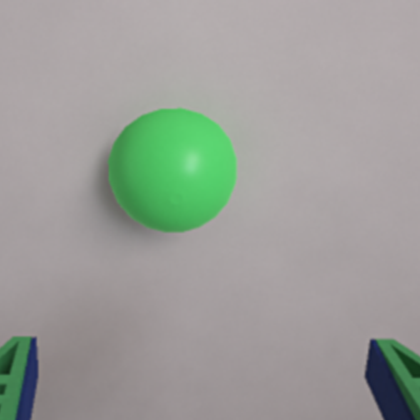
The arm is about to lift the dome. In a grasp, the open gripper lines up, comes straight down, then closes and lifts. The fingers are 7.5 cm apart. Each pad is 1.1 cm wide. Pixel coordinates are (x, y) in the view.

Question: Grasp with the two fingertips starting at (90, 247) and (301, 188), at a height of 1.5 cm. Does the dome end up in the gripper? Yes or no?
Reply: No
